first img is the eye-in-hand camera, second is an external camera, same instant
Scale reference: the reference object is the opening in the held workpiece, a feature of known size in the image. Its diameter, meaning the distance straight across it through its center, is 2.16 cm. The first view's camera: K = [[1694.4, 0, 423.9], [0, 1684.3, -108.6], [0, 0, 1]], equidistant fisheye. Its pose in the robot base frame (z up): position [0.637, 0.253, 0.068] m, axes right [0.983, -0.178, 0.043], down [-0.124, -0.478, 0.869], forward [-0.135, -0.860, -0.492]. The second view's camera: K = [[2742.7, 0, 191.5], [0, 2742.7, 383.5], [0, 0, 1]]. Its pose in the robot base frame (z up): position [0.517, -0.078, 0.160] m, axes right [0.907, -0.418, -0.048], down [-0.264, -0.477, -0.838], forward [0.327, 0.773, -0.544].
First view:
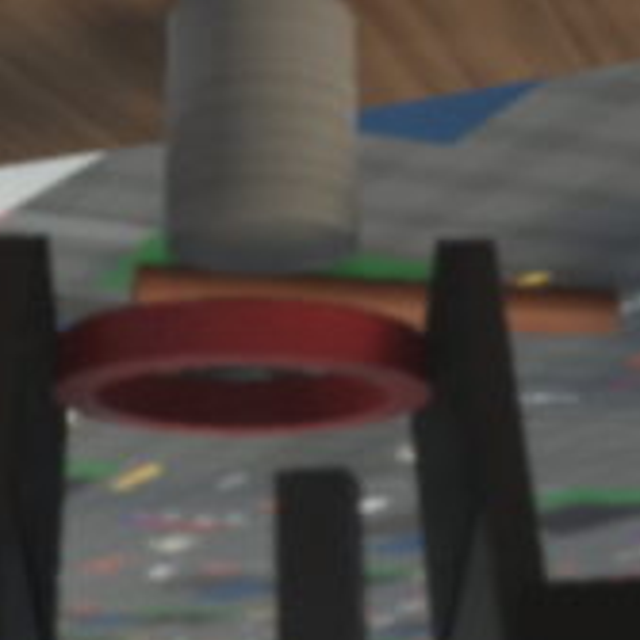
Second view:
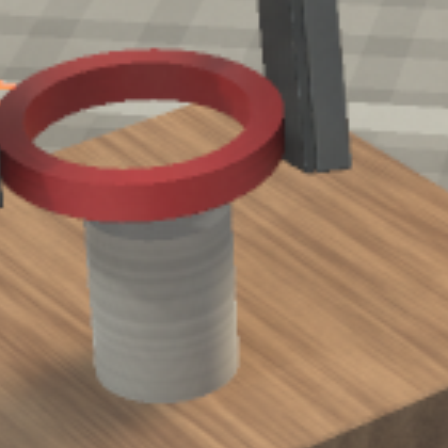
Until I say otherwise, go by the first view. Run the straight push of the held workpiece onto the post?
Yes. It's lined up and straight, so guide it straight on.
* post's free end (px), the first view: (262, 247)
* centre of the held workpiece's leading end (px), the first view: (241, 346)
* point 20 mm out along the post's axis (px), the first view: (265, 513)
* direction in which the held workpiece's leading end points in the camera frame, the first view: [-0.04, -0.87, 0.49]
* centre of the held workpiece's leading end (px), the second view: (139, 152)
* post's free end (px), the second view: (156, 203)
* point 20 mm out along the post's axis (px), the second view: (145, 15)
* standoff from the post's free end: 7 mm
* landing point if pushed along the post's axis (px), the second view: (144, 216)
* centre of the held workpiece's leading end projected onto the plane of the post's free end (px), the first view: (241, 256)
